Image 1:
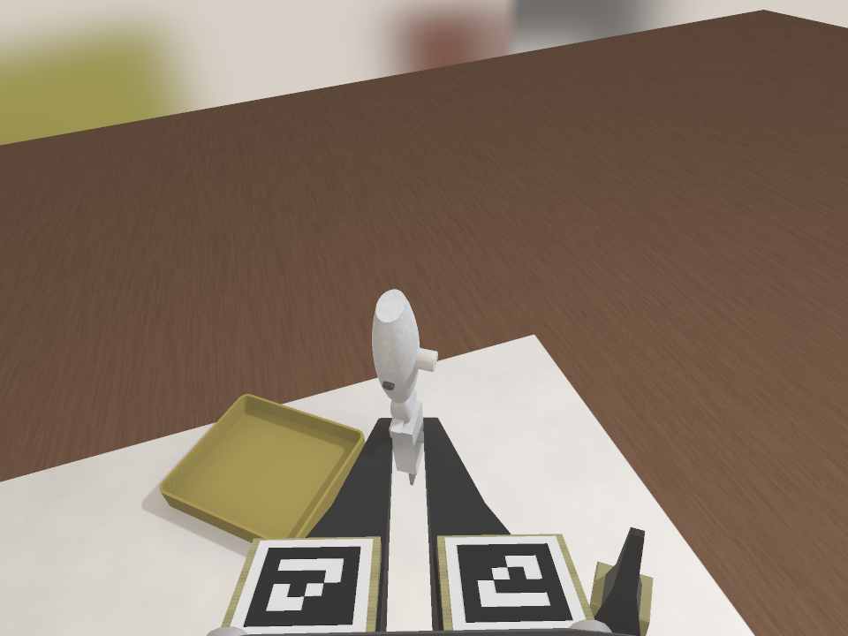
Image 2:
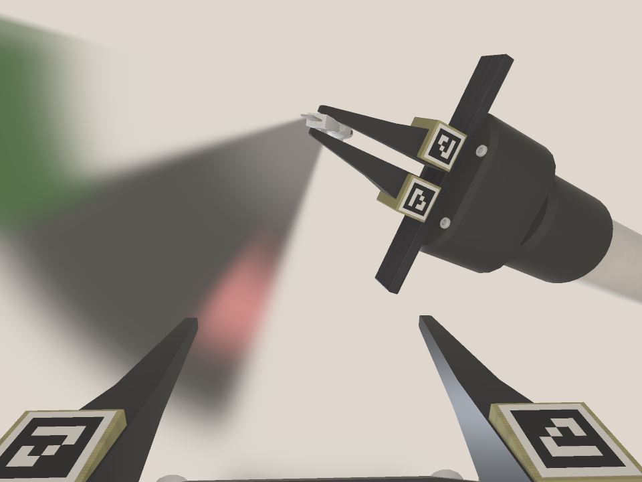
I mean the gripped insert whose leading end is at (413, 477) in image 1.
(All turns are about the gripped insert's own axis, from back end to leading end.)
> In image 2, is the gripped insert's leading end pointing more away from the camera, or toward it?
Toward
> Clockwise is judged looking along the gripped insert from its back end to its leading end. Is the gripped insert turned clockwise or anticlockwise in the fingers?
Clockwise
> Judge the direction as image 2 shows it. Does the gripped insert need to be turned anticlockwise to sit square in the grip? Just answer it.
No
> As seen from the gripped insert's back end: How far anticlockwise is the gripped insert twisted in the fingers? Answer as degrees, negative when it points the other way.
-16
